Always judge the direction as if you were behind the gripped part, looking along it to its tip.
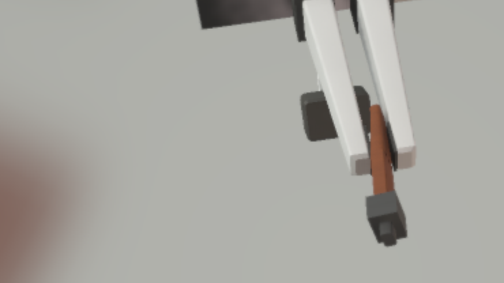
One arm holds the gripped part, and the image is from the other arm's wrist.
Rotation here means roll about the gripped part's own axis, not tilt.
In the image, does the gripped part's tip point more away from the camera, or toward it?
toward
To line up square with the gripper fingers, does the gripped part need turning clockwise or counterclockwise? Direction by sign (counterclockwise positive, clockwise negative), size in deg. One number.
14.5
